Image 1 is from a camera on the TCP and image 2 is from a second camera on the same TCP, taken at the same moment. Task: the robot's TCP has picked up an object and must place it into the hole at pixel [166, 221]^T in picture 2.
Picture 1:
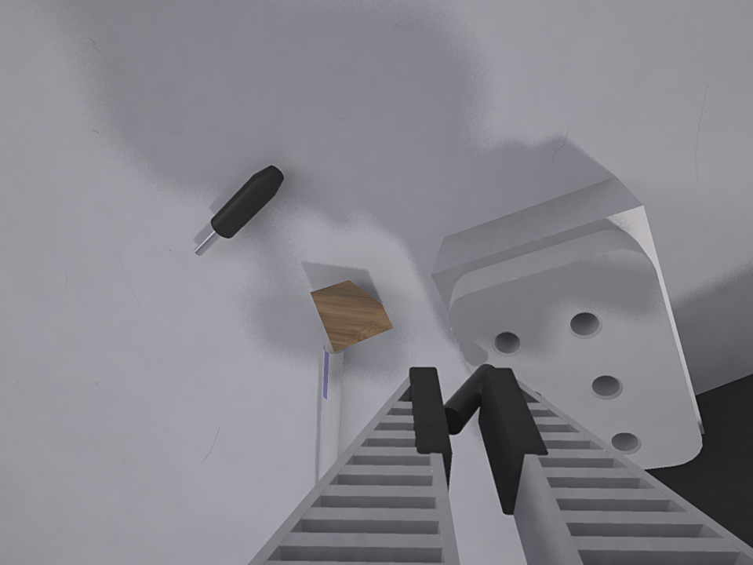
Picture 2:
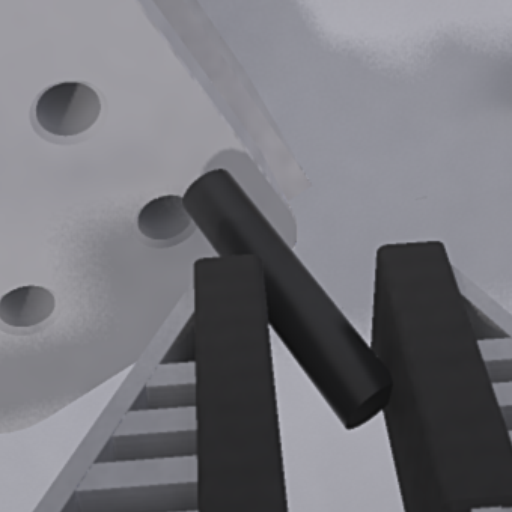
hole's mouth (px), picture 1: (507, 344)
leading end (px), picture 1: (487, 375)
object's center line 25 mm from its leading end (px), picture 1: (455, 413)
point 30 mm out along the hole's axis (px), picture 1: (507, 420)
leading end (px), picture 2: (207, 190)
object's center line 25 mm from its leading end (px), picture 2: (345, 370)
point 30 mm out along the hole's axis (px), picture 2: (239, 432)
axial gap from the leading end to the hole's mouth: 4.9 mm
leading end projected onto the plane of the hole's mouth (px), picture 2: (196, 164)
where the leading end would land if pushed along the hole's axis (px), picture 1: (488, 364)
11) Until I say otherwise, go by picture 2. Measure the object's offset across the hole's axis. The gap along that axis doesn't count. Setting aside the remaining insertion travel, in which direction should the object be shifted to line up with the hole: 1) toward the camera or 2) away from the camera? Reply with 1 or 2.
2
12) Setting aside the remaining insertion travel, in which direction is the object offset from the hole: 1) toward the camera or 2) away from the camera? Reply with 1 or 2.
1
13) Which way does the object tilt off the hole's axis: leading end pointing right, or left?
left
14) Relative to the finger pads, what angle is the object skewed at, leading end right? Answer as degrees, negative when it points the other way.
-29
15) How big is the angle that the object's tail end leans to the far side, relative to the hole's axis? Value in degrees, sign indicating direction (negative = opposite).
16
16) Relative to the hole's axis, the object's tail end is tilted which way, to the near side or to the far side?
far side
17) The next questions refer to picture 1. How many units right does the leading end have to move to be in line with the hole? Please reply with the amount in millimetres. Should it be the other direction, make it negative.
4.9
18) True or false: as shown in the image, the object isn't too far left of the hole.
False
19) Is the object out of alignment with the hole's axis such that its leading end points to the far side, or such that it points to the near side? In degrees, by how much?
far side, 15°
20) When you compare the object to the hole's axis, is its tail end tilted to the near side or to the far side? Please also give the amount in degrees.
near side, 15°
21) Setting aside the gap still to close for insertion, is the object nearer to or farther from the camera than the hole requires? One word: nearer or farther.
farther
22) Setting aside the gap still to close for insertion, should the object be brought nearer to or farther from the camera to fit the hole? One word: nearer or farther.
nearer
